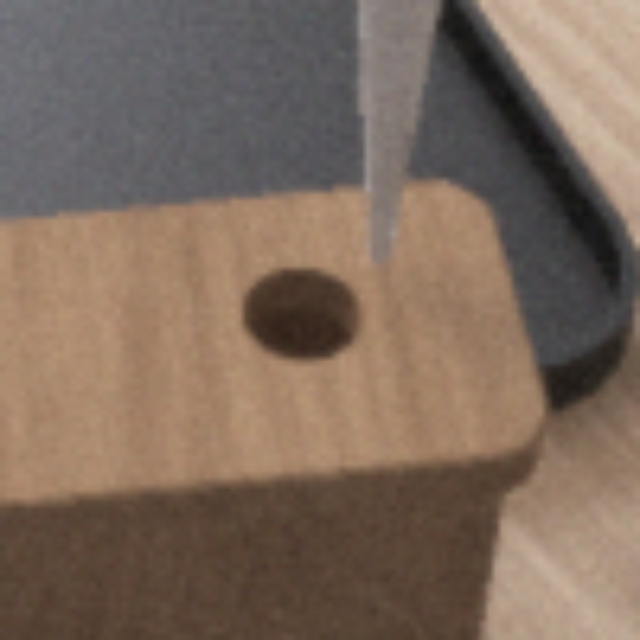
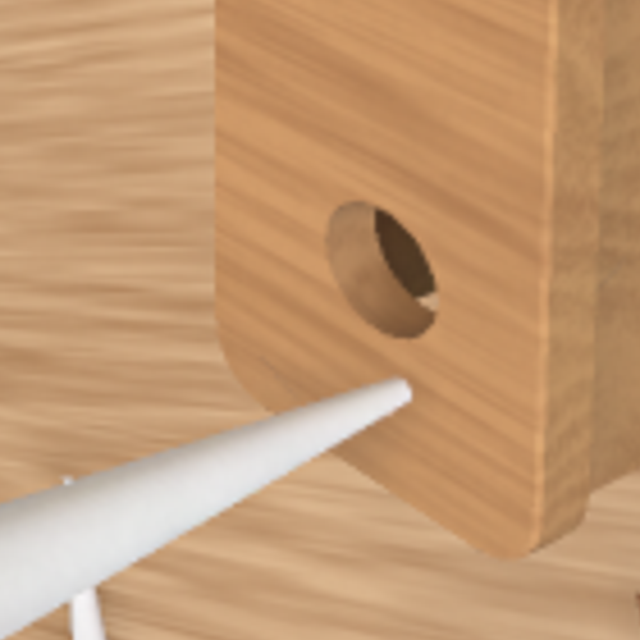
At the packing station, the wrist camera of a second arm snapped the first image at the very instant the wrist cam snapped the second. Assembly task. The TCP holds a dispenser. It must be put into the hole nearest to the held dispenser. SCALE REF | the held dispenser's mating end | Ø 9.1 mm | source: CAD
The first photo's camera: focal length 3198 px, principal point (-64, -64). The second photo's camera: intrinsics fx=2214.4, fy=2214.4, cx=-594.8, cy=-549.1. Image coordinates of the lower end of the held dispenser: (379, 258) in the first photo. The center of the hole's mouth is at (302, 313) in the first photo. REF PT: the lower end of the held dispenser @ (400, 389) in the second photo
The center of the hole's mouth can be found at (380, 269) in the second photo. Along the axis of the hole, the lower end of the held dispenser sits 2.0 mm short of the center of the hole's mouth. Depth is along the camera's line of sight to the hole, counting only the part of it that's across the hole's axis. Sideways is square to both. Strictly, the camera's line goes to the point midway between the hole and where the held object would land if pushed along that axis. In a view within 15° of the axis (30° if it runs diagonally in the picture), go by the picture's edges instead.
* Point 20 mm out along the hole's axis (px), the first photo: (314, 155)
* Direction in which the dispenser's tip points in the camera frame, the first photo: [0.05, 0.72, 0.70]
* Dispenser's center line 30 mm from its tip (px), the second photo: (90, 528)
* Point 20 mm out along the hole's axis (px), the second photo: (180, 355)
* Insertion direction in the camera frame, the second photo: [0.89, -0.15, 0.42]
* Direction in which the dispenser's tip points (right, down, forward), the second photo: [0.89, -0.13, 0.43]
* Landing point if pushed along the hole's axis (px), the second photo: (419, 380)
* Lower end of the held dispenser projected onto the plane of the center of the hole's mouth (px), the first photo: (378, 273)

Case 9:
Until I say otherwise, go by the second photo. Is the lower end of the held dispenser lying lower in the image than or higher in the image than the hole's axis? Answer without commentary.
Lower

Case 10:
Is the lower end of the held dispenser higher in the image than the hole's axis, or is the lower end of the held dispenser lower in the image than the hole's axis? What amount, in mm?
Lower, 7.7 mm
